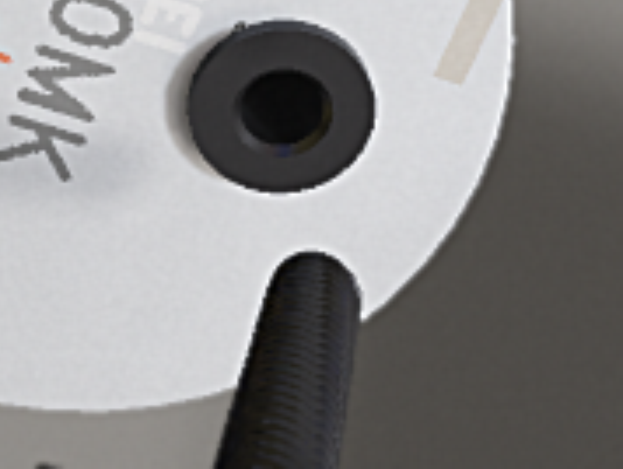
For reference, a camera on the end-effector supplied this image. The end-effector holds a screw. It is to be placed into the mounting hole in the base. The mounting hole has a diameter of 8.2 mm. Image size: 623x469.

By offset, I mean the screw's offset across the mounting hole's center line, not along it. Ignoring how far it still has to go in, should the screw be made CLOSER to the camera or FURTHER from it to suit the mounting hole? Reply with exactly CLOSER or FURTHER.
CLOSER
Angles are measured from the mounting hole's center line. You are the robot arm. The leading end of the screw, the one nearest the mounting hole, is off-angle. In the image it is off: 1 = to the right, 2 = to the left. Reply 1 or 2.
1
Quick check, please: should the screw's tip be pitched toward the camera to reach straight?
Yes
